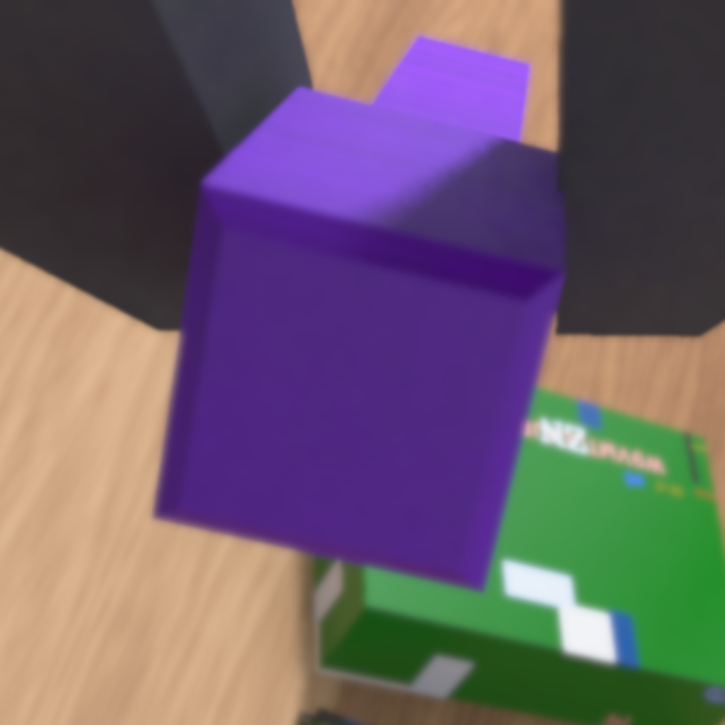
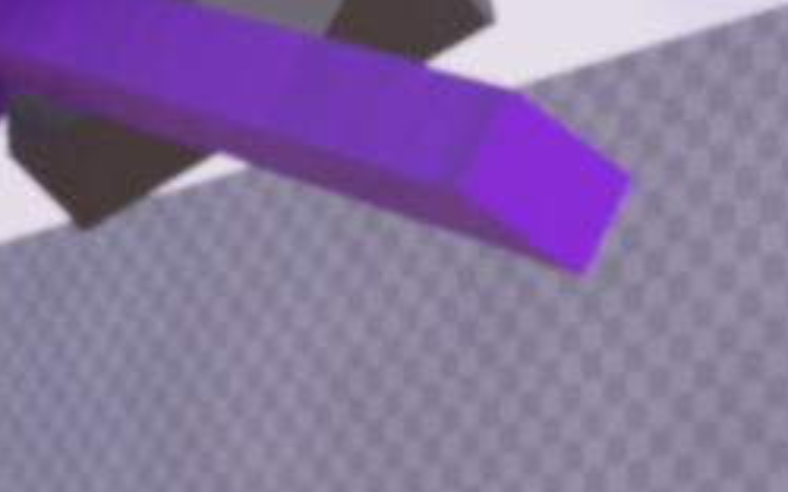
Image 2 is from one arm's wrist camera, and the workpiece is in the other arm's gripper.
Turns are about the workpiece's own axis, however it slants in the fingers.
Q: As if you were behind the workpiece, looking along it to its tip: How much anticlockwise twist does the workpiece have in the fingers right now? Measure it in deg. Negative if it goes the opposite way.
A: -13
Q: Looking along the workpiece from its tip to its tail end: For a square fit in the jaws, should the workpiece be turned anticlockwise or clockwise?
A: clockwise
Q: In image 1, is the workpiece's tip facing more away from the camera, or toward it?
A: away
